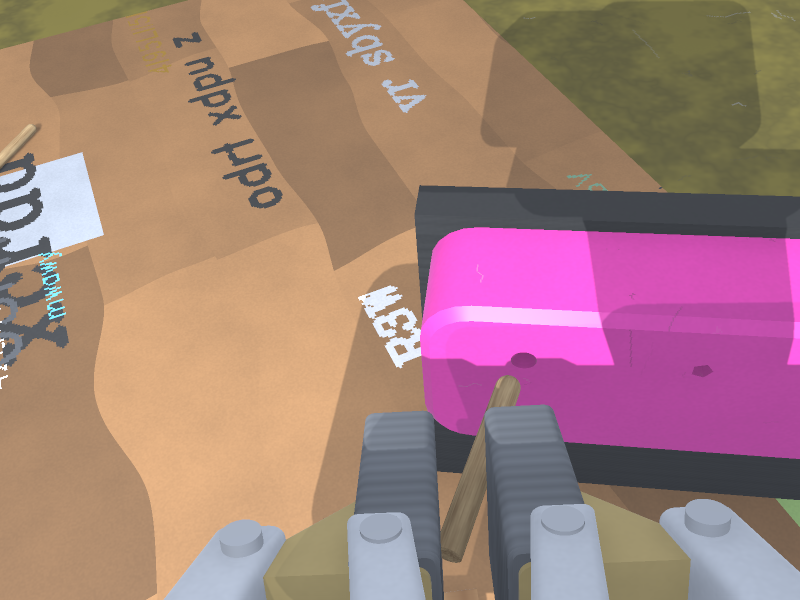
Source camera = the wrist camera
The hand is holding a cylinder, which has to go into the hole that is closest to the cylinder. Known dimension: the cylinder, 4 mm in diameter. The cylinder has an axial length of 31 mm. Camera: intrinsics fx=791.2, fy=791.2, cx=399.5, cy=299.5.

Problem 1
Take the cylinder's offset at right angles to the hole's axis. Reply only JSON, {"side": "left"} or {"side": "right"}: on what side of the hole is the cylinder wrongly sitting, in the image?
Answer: {"side": "left"}
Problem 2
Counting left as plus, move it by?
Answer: -2 mm
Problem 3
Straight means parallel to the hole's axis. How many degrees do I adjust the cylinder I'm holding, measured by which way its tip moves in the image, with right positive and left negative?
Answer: -14°
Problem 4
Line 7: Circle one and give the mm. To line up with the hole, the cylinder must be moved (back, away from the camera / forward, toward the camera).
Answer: Back, away from the camera, 4 mm
